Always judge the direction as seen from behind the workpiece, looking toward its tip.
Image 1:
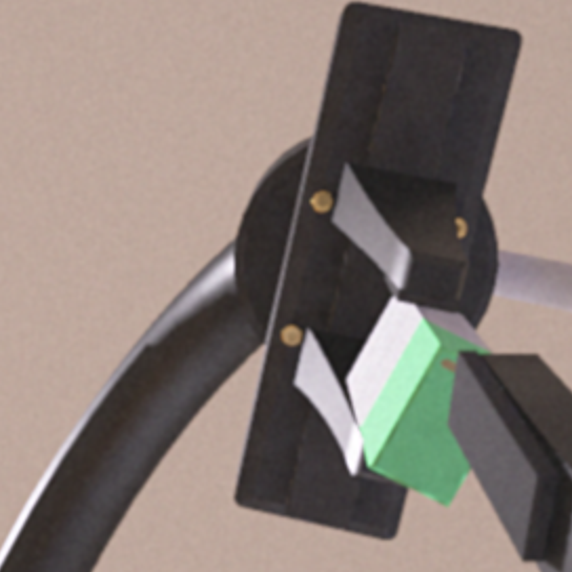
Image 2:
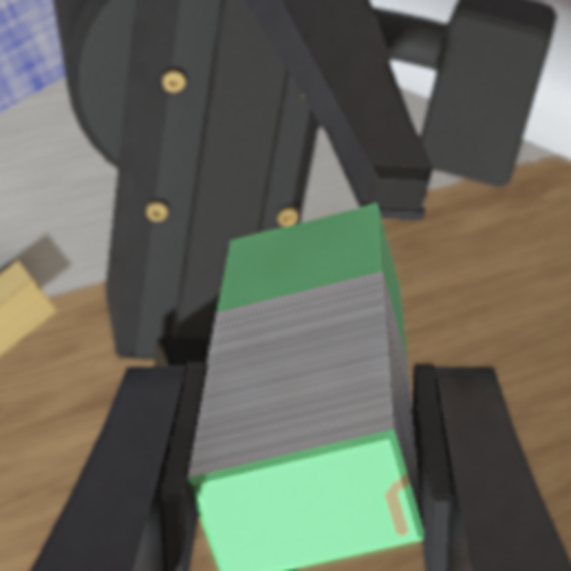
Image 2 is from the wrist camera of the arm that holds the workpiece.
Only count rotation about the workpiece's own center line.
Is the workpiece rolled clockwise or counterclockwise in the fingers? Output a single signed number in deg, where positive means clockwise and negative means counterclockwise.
-15
